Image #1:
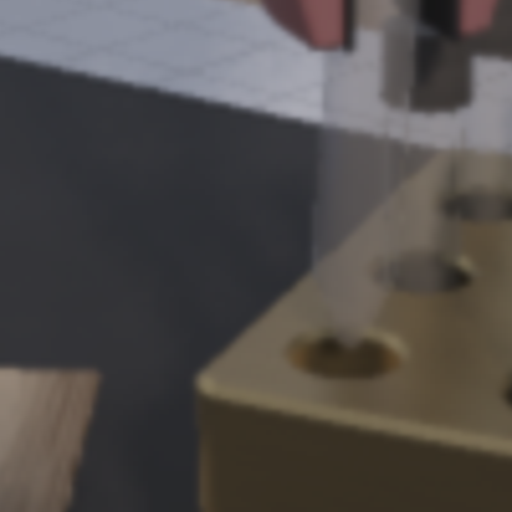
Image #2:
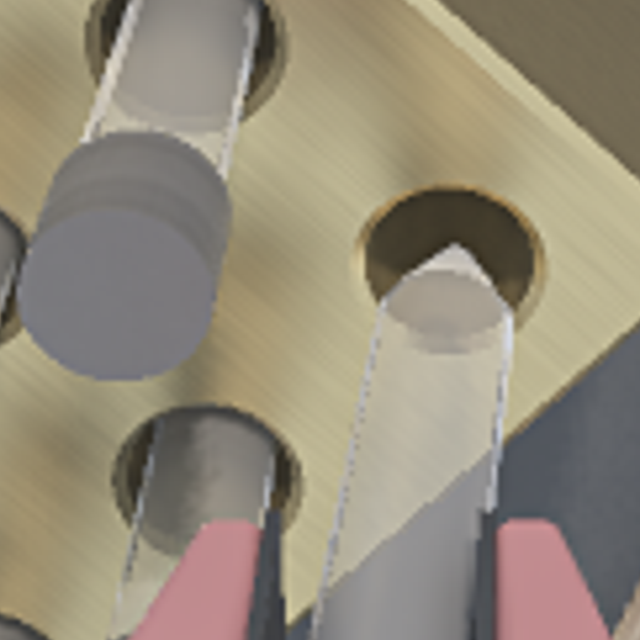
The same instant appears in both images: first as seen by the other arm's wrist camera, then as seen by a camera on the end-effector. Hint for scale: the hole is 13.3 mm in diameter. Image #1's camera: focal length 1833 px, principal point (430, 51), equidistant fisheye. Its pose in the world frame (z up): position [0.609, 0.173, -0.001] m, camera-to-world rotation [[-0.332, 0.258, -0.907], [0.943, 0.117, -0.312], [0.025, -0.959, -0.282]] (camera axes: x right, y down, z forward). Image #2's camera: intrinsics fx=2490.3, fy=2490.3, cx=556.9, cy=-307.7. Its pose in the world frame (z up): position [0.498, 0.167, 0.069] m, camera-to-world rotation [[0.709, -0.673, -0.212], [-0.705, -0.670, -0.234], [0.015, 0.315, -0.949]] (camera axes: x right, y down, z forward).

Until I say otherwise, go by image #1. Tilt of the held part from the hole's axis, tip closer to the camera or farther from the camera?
closer
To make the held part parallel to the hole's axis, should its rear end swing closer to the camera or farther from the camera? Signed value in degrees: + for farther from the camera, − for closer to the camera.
-3
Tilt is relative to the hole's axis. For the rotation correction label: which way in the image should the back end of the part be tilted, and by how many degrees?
Left, 3°
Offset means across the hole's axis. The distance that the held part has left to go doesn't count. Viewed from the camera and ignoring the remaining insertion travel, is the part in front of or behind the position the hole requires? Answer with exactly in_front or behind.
in_front
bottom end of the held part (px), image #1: (349, 342)
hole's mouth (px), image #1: (346, 352)
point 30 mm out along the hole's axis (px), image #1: (348, 119)
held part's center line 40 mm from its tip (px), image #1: (371, 19)
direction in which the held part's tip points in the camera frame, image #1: [-0.08, 0.97, 0.24]
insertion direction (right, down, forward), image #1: [-0.03, 0.96, 0.28]
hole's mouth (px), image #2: (448, 269)
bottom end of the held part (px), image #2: (455, 260)
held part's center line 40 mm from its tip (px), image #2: (396, 620)
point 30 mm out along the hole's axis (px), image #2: (437, 514)
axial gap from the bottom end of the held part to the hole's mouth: 2 mm
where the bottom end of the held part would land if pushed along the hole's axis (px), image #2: (456, 244)
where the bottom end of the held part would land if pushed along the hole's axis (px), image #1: (349, 360)
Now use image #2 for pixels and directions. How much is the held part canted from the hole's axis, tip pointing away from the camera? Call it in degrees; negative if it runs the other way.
-1
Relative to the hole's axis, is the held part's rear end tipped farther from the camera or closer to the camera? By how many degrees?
farther, 1°
